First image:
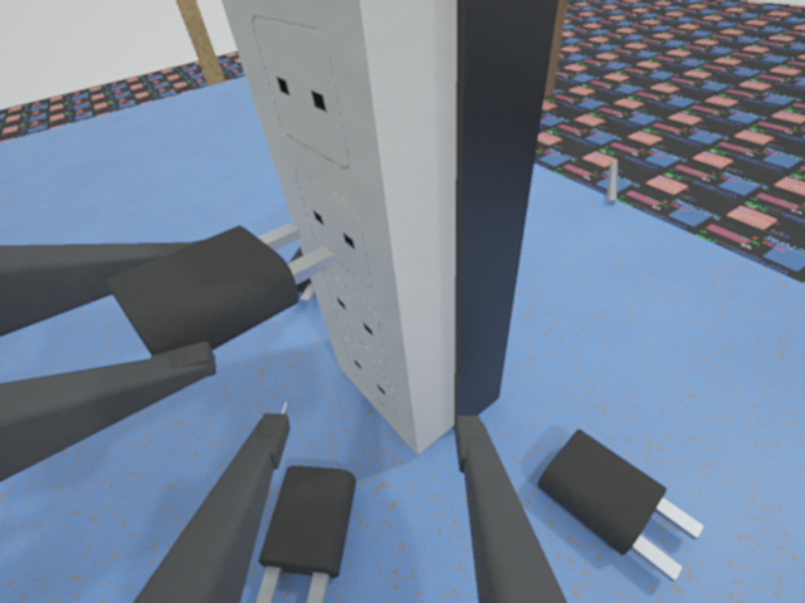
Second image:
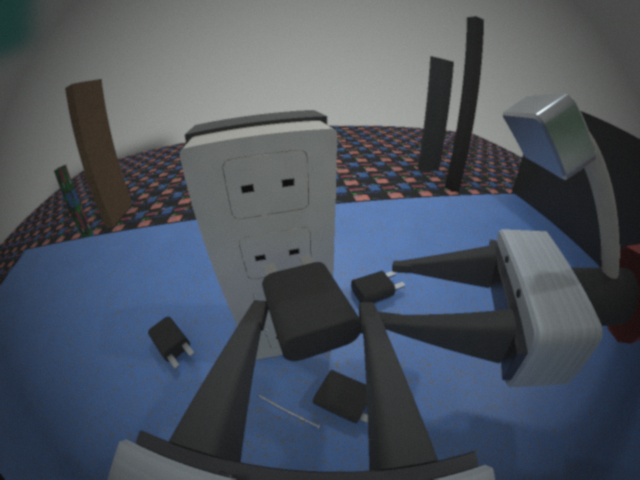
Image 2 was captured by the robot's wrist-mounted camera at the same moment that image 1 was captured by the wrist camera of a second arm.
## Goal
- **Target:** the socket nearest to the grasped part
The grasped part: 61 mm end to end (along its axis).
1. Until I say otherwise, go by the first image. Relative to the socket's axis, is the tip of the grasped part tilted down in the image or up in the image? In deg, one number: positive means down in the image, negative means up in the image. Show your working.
Tip at (312, 241)
50 mm back along its center line: (172, 309)
If it were straight, that would be at (173, 311)
The difference has a component of 2.6 px up in the image
At about 3.41 px/mm, that's 2.6 / 3.41 = 0.8 mm
Its rear end leans asin(0.8 / 50) = 1° that way, so its tip points down in the image
So: +1

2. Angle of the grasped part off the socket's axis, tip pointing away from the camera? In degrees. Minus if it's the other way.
+7

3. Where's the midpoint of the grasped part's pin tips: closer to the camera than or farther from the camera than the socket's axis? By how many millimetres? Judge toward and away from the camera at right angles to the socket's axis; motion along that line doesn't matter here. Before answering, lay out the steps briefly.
The first image: tip at (312, 241), socket at (333, 228)
The second image: tip at (287, 261), socket at (277, 254)
Let g be the gap along the axis, d the offset away from the first image's camera, and s the offset downward in the first image
s ≈ 0.9 mm
In the first image it looks 8.5 mm out along the axis: 0.94 g + 0.35 d = 8.5
In the second image it looks 4.9 mm across the axis (right is positive): -0.84 d + 0.54 s = 4.9
Solving: g = 11.0 mm, d = -5.3 mm
So: Closer, 5.3 mm

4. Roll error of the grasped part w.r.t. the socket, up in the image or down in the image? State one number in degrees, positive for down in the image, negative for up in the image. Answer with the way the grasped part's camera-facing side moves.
0
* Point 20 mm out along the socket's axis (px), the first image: (285, 252)
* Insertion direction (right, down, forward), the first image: [0.79, -0.49, 0.38]
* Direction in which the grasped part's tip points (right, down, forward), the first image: [0.74, -0.47, 0.48]
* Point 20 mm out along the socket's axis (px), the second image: (282, 276)
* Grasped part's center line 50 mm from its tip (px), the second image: (315, 323)
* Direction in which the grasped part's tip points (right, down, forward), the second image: [-0.36, -0.48, 0.80]
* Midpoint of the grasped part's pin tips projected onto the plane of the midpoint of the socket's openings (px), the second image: (284, 250)
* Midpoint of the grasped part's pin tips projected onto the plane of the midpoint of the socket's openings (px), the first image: (338, 228)

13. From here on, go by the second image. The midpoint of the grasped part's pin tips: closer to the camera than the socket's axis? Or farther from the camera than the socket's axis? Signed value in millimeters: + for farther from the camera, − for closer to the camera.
-1.9

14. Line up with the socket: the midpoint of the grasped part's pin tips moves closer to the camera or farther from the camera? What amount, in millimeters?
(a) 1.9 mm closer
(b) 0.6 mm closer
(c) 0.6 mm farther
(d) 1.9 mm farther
d
